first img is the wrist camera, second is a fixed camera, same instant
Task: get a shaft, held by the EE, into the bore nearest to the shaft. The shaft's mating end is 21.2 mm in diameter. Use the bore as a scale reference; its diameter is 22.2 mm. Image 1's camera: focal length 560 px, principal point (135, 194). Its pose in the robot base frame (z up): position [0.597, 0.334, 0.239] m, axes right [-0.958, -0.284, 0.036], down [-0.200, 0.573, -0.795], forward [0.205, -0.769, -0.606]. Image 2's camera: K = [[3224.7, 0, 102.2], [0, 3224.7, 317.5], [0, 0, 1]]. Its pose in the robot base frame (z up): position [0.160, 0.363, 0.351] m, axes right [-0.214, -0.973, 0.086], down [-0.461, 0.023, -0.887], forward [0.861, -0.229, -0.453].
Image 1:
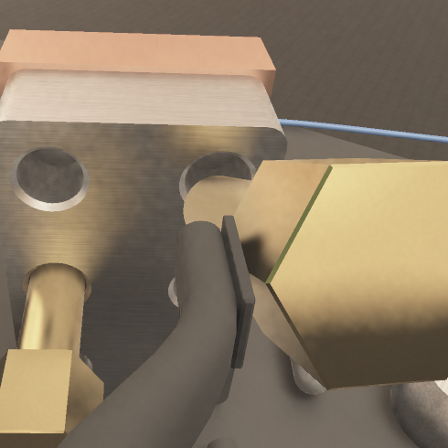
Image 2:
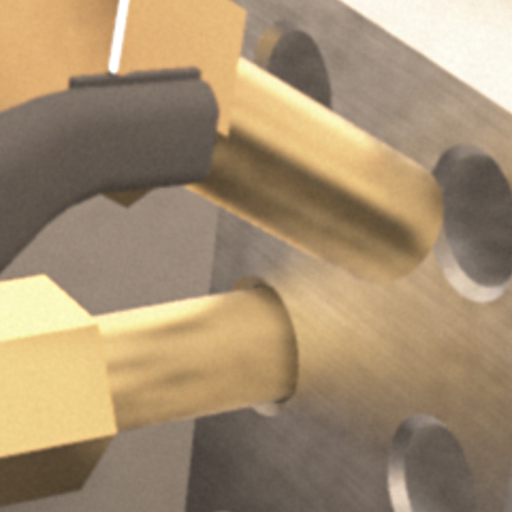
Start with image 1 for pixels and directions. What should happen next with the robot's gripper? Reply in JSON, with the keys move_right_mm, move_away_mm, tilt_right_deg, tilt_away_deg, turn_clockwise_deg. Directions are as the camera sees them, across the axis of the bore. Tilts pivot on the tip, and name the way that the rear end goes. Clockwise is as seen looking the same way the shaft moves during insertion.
{"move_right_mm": 2.7, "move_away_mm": 1.0, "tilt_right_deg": -15, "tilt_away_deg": 30, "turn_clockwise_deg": 0}
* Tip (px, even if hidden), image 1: (215, 209)
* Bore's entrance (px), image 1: (218, 184)
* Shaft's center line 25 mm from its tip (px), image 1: (241, 219)
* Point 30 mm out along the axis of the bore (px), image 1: (232, 246)
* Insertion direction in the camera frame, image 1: [-0.01, -0.61, 0.79]
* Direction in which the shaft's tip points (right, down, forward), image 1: [-0.14, -0.08, 0.99]
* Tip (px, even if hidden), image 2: (394, 226)
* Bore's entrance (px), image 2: (472, 223)
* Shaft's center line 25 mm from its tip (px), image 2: (306, 175)
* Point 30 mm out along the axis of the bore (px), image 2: (319, 249)
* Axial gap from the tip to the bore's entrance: 13 mm
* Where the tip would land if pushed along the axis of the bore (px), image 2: (462, 214)
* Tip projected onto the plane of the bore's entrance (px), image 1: (210, 183)
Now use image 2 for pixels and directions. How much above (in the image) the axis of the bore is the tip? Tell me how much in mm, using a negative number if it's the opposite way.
2
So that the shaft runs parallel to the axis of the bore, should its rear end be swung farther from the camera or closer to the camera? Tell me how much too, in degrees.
23.9° farther
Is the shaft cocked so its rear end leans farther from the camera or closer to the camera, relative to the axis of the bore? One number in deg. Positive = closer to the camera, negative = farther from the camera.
23.9
